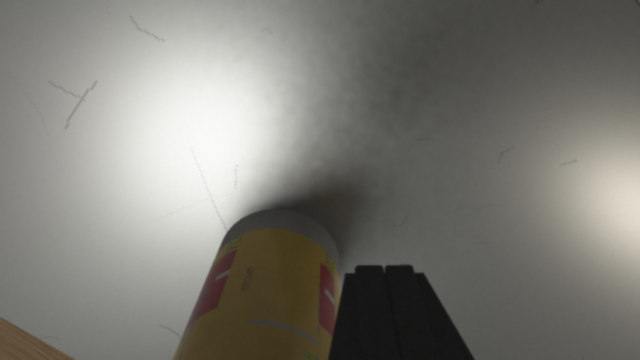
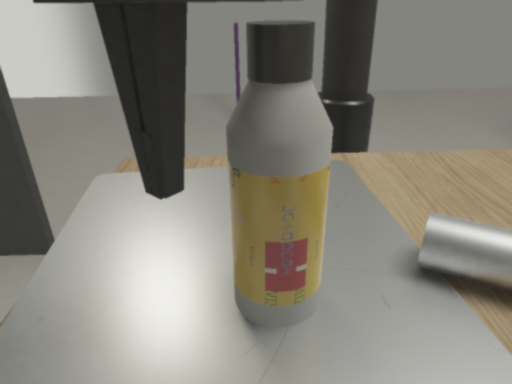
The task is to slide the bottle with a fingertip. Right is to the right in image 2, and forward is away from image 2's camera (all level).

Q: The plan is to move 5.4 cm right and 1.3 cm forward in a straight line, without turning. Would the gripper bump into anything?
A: Yes
